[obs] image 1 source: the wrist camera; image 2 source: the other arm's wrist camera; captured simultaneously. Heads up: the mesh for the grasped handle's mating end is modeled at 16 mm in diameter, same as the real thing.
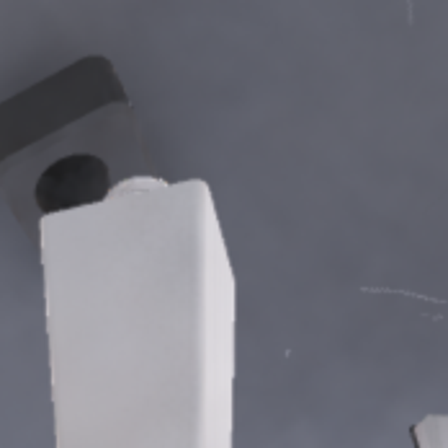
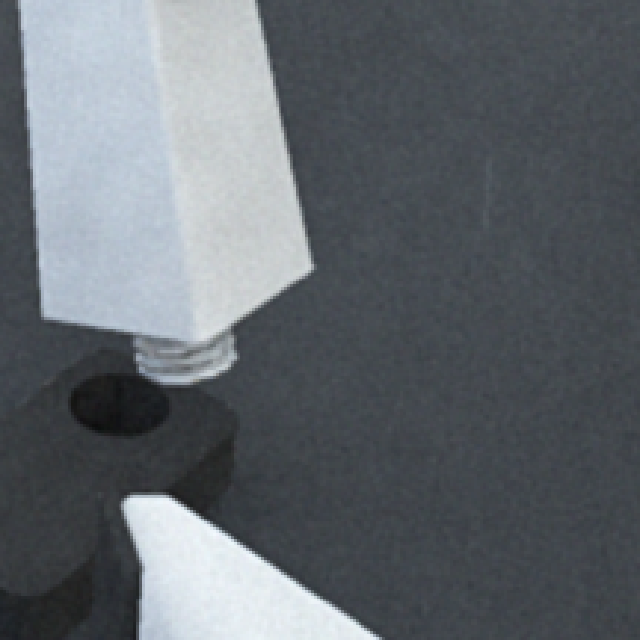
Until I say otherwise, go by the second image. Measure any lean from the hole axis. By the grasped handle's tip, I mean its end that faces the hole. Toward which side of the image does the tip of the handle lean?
Right

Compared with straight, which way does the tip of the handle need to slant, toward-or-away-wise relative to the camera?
Away from the camera

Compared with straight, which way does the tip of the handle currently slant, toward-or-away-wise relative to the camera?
Toward the camera

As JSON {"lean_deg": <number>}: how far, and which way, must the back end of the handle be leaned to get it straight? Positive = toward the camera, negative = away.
{"lean_deg": 14}

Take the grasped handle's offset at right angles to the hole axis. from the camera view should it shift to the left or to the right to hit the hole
to the left

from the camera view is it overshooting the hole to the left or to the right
to the right

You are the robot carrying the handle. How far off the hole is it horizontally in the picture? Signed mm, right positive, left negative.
+10.6 mm

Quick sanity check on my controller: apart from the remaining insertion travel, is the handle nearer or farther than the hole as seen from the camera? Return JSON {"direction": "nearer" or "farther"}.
{"direction": "nearer"}

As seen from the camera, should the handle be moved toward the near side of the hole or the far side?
far

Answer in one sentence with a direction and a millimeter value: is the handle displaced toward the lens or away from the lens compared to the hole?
It is displaced 5.0 mm toward the lens.
